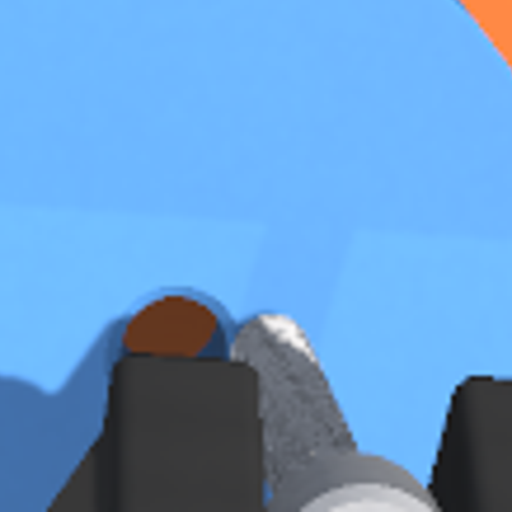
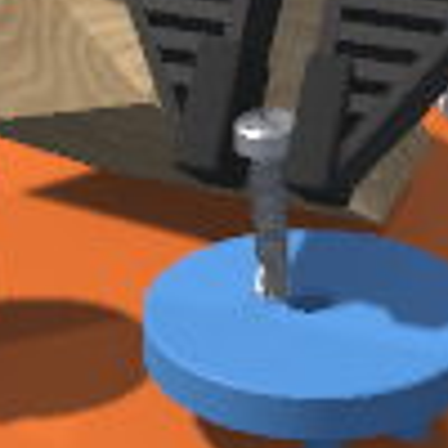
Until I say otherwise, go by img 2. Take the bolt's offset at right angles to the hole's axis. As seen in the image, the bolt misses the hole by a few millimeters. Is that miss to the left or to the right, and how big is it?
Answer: To the left, 4.2 mm

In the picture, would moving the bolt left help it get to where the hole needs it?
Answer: No

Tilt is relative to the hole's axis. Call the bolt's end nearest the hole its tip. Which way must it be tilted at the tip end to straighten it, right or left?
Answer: left

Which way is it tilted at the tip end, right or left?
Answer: right

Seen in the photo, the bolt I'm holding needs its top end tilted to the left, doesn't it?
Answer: No

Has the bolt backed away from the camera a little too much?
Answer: Yes
